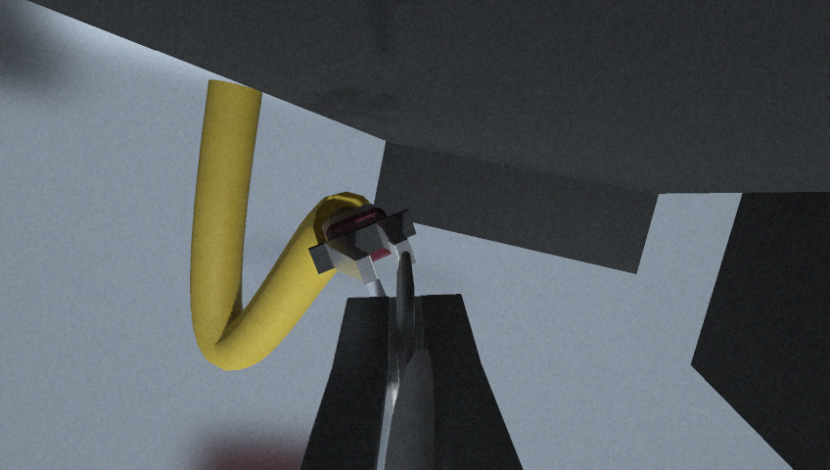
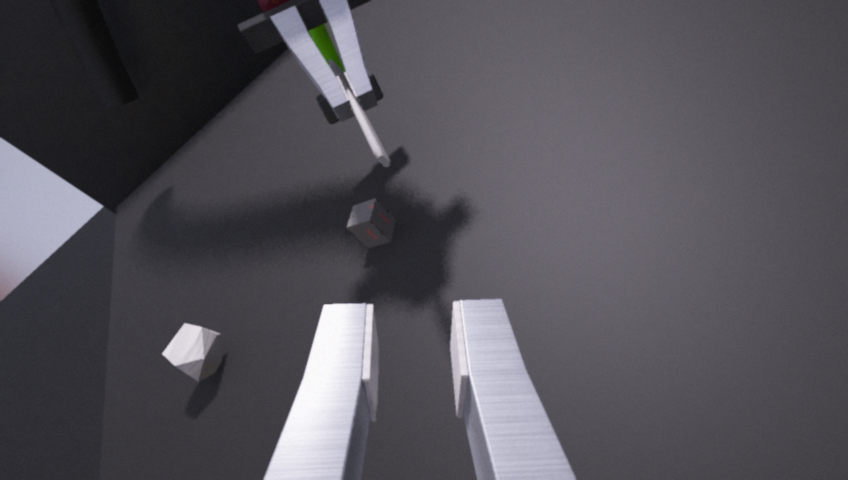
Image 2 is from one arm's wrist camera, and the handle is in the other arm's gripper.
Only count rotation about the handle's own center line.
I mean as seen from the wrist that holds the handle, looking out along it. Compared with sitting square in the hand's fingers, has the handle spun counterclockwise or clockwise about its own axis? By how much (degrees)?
clockwise, 13 degrees

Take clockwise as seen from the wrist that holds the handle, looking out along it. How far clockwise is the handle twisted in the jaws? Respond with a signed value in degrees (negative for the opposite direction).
13

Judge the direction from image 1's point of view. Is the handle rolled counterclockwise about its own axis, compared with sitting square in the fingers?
no

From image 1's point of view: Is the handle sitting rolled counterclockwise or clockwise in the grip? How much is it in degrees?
clockwise, 13 degrees
